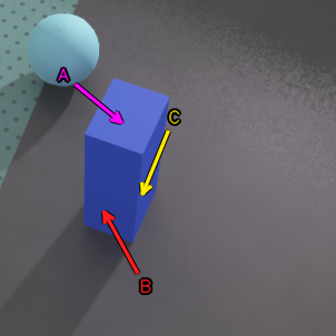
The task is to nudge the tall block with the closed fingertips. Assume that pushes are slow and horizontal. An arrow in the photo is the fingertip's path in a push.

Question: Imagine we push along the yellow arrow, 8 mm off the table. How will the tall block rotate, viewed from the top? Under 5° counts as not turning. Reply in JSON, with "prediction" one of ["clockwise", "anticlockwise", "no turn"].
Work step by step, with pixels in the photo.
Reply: The push goes from (168, 131) to (142, 193).
In the photo, it goes mostly down.
The center of mass is at (123, 165). Projected to the push's height, it's at (121, 200).
The push's line passes right of the center of mass.
Pushing down, right of the center of mass, turns it clockwise.
Answer: {"prediction": "clockwise"}
